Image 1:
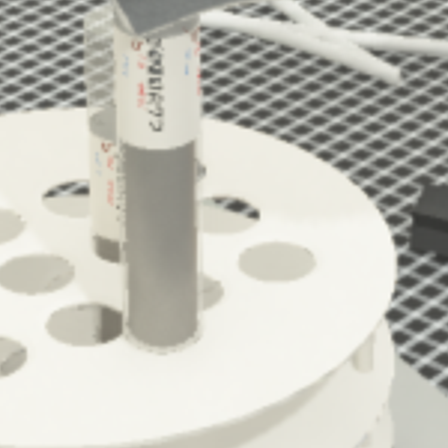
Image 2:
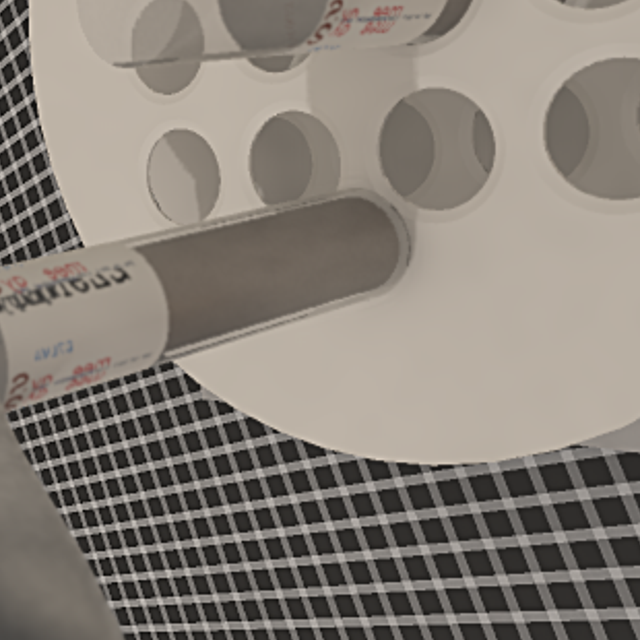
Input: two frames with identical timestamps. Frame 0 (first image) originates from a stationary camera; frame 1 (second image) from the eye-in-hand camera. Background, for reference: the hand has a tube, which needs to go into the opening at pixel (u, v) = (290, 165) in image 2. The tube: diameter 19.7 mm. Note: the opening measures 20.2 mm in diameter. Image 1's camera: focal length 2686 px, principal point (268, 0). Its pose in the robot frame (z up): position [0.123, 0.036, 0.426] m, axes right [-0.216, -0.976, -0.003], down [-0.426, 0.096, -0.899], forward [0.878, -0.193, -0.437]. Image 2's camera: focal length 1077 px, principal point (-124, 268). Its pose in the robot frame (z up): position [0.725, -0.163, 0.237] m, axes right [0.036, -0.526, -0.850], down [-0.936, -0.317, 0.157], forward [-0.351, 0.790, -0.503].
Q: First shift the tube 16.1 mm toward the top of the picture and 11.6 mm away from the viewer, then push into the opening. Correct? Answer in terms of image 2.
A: Yes. It's already straight, so go ahead.
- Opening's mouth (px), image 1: (86, 321)
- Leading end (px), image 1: (163, 332)
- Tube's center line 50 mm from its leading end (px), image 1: (159, 154)
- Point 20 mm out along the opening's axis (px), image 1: (83, 250)
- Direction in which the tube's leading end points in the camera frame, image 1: [0.00, 0.89, 0.46]
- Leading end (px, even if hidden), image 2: (361, 242)
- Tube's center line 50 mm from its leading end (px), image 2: (155, 297)
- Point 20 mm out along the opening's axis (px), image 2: (215, 177)
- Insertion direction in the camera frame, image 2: [0.85, -0.16, 0.50]
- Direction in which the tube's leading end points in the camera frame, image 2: [0.85, -0.18, 0.49]
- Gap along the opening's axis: 0.4 mm
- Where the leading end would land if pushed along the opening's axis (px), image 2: (362, 242)
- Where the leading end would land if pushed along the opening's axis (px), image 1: (163, 333)
